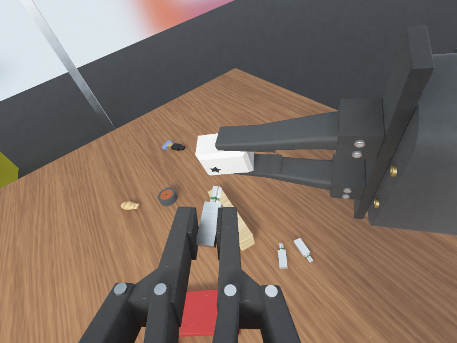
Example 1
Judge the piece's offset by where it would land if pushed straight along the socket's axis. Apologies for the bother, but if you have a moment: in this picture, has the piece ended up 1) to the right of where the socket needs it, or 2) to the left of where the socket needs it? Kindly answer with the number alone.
1

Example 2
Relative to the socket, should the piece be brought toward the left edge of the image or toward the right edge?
It should be brought toward the left edge.

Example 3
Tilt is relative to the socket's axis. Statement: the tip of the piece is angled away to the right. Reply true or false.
true

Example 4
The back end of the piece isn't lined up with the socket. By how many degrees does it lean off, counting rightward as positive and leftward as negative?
-6°
